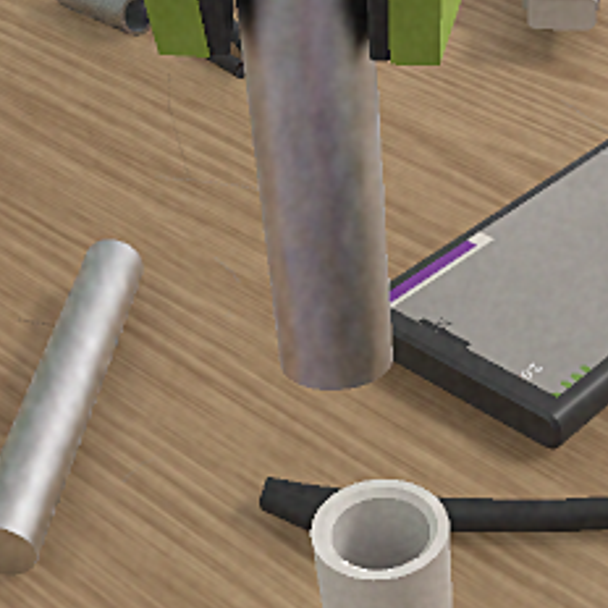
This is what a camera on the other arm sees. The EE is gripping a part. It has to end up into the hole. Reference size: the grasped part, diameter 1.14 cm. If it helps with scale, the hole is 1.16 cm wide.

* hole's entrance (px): (380, 527)
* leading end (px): (336, 359)
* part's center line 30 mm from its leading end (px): (310, 63)
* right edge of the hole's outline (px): (429, 522)
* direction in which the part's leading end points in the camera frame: [-0.02, 0.78, 0.62]
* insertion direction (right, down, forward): [-0.01, 0.70, 0.72]
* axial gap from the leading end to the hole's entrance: 25.2 mm
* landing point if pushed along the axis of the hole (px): (357, 528)
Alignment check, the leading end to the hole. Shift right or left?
right
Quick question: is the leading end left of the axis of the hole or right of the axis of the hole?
left
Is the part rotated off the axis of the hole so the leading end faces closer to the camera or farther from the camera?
closer
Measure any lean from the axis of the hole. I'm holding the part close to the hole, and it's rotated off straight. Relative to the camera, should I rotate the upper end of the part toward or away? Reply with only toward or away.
toward
